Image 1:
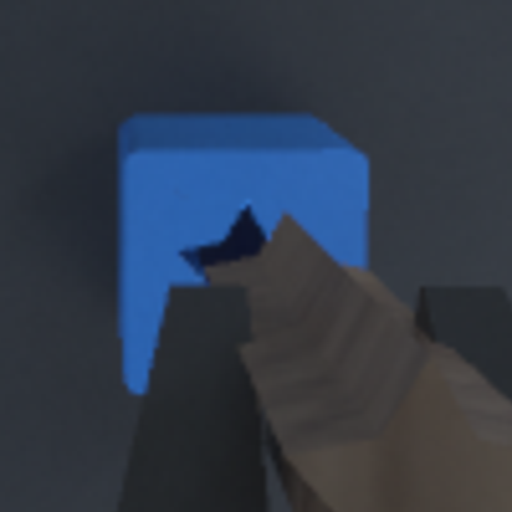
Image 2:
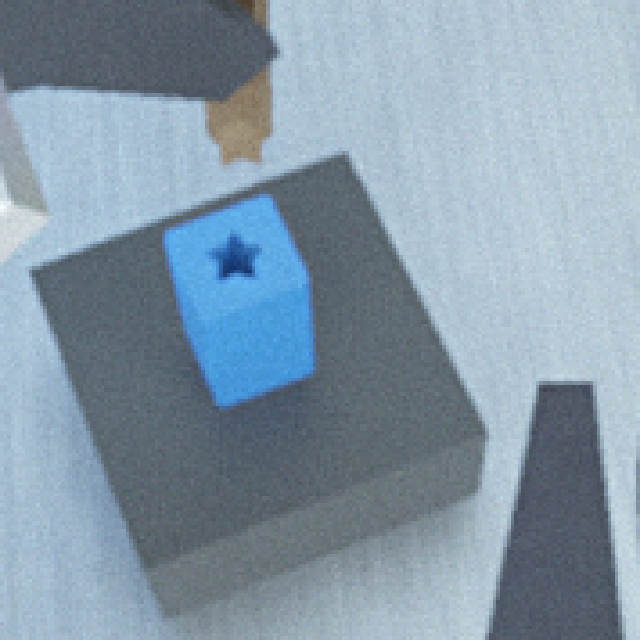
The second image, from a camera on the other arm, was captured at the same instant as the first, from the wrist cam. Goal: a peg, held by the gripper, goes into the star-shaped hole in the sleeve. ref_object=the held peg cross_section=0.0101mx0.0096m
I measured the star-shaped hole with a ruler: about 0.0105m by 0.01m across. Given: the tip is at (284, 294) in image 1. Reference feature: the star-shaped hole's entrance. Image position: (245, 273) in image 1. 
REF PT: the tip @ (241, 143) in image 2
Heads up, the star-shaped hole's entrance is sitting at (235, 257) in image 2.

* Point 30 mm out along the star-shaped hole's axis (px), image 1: (277, 343)
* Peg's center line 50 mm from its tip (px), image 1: (388, 448)
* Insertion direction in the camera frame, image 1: [0.04, -0.19, 0.98]
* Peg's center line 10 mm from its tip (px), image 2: (238, 103)
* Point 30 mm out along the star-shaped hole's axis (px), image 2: (219, 157)
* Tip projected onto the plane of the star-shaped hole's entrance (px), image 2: (255, 251)
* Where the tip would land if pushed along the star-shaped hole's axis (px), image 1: (248, 228)
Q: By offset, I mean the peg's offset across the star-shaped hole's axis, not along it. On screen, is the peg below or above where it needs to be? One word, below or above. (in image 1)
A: above
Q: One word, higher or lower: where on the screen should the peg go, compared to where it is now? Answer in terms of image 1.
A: lower
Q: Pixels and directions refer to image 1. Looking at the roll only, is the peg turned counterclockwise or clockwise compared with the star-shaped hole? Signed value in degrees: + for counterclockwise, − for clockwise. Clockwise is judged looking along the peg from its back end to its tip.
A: -0.3
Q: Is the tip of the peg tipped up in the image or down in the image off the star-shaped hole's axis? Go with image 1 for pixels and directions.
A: Down
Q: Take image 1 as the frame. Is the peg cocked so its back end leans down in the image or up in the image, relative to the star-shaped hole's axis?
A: Up
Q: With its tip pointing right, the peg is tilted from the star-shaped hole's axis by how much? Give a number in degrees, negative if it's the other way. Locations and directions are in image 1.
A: 0.2
